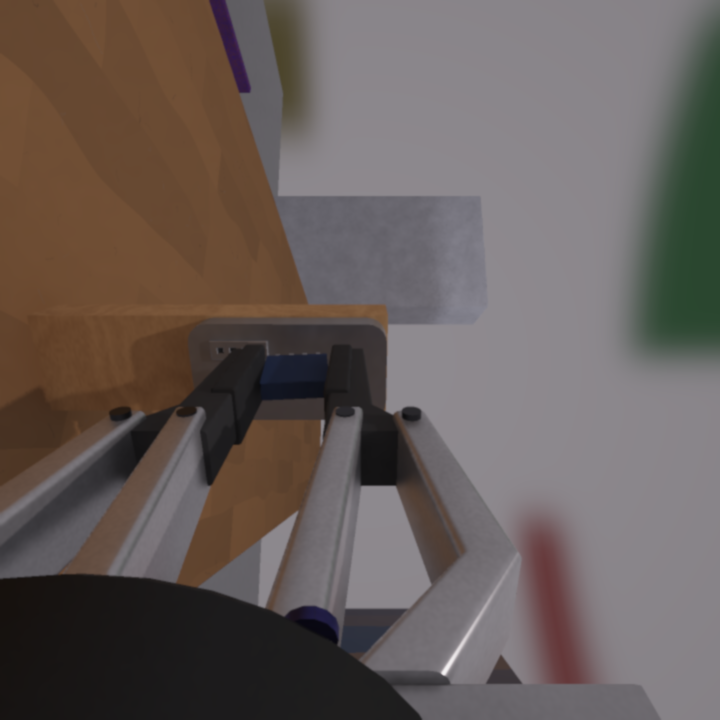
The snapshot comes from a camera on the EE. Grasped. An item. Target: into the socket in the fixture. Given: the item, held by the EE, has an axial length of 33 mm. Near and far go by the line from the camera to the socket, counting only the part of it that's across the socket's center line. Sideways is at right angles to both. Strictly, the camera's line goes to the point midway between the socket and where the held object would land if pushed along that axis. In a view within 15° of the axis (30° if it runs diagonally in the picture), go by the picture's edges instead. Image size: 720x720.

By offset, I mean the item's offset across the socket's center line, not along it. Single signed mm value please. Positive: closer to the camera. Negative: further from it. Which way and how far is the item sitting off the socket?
15.7

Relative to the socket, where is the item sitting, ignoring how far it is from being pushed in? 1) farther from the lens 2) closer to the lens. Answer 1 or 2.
2

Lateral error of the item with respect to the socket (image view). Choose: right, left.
Right

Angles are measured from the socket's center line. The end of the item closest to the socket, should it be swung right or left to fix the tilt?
It should be swung right.

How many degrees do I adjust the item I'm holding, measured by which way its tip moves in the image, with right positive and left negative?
5°

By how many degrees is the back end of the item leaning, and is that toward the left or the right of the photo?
5°, toward the right.
